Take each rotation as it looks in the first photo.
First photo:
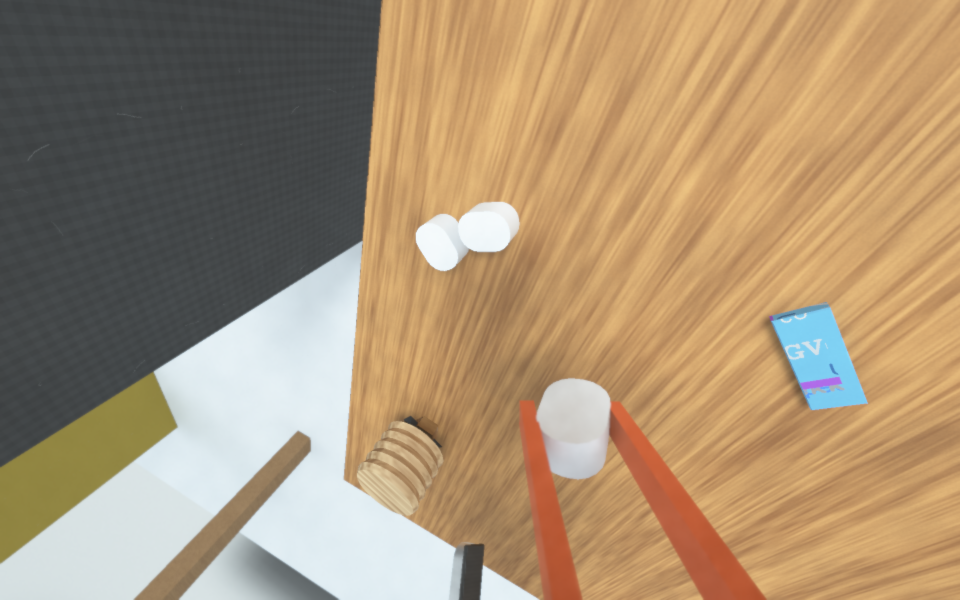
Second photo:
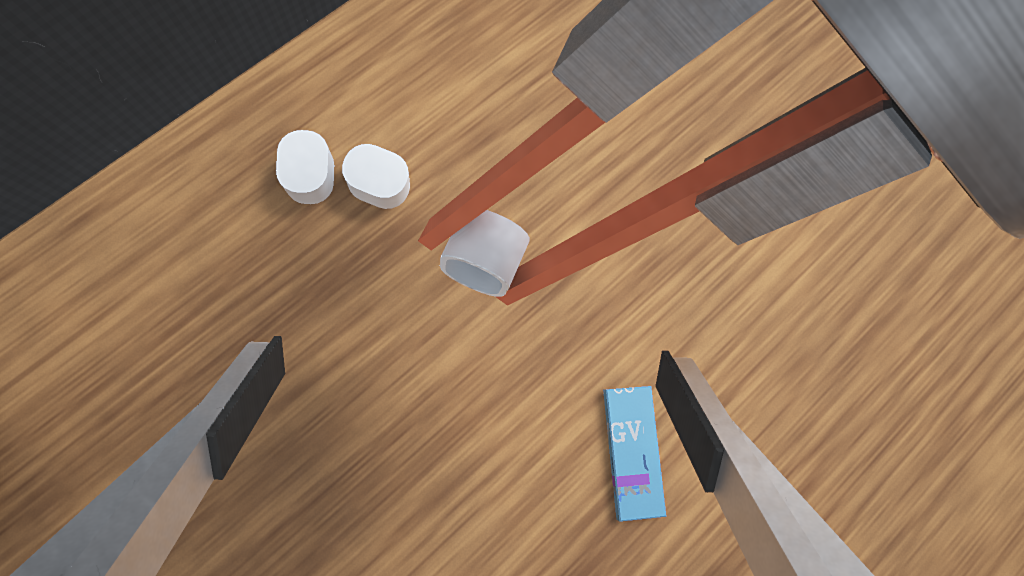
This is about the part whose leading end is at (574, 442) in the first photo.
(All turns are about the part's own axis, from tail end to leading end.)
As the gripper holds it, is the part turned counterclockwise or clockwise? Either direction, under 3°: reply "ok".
Clockwise
